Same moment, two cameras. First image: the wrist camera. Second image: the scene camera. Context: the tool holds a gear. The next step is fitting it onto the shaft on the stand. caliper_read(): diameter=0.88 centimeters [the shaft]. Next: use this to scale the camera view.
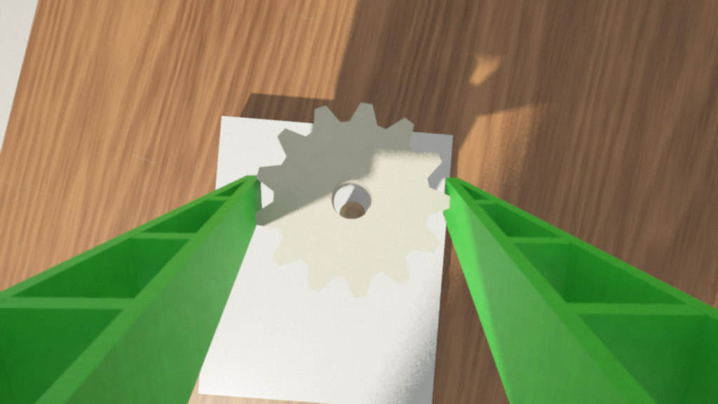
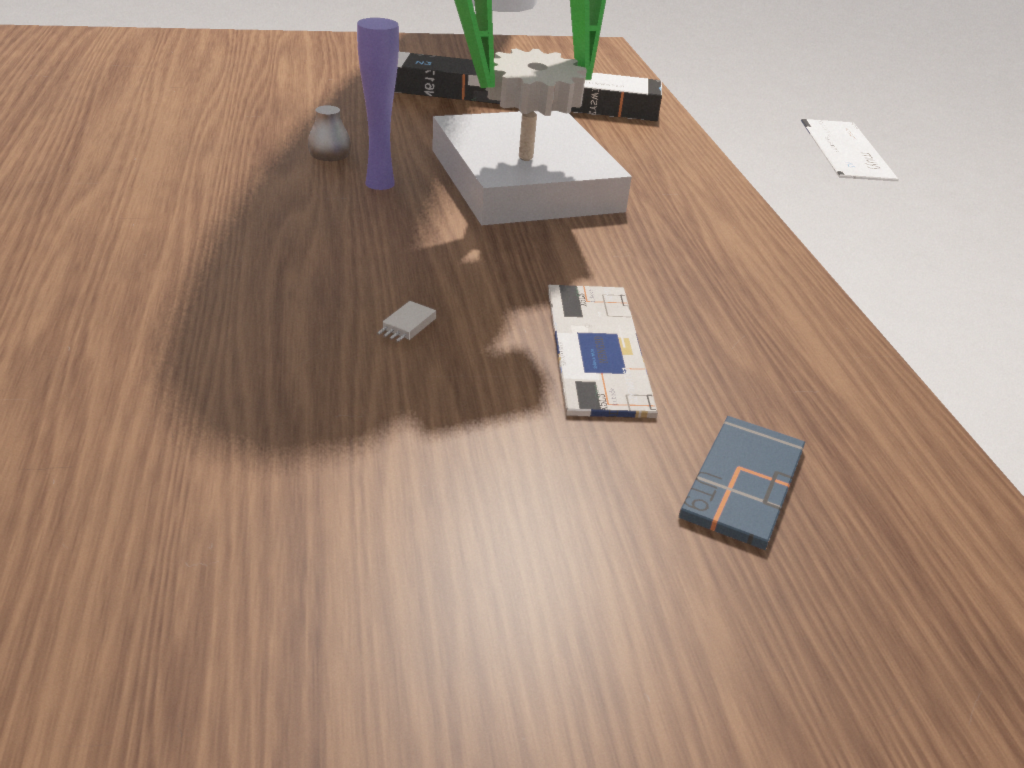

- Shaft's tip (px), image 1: (352, 214)
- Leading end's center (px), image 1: (352, 202)
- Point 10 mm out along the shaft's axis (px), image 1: (352, 215)
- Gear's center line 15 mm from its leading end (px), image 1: (351, 199)
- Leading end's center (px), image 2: (534, 95)
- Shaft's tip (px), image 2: (529, 111)
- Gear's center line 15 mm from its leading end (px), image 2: (537, 69)
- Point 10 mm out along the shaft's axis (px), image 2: (531, 94)
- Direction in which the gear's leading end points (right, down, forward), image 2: [-0.10, 0.78, 0.62]
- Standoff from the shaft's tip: 1.08 cm
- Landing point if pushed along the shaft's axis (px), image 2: (532, 114)
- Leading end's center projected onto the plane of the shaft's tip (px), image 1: (352, 202)
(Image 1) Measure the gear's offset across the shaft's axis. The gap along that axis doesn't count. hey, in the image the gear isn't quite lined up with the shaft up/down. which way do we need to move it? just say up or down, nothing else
down
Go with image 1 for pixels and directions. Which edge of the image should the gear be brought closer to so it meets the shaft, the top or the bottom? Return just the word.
bottom
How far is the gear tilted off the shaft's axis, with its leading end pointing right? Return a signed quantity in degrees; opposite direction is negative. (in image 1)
0
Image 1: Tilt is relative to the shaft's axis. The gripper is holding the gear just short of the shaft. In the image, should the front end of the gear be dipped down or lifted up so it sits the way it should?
up
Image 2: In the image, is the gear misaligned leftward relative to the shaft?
No
